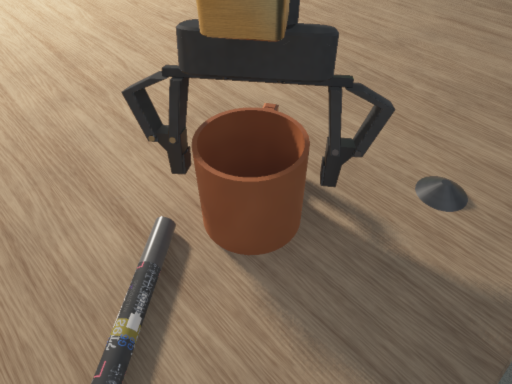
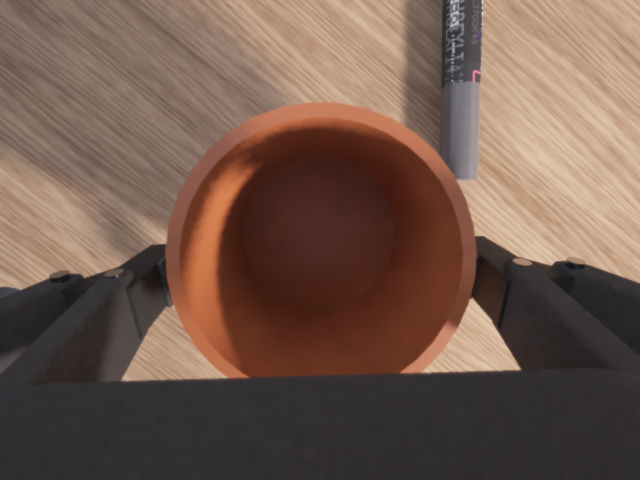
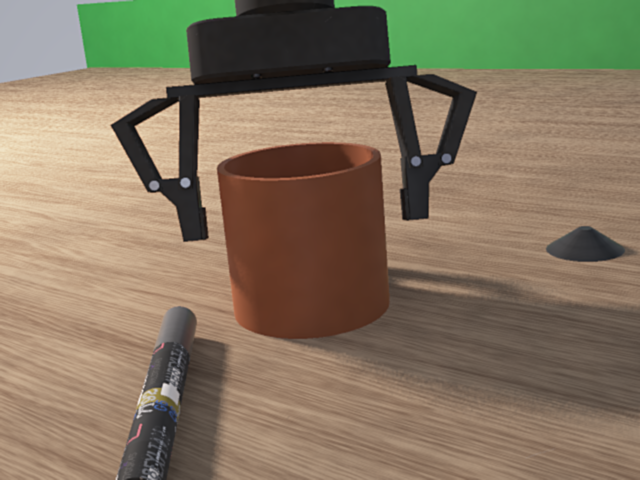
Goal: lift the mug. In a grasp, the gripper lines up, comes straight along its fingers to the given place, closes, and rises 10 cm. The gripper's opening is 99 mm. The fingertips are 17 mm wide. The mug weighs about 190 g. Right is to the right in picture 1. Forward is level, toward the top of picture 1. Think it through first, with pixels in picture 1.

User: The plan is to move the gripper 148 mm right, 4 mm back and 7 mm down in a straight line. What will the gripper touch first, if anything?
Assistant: Path of the gripper's tip: [253, 175] to [450, 185]
Height above the table: 39 mm to 31 mm
After 10 mm, a finger hits the mug at [199, 175].
Answer: The mug
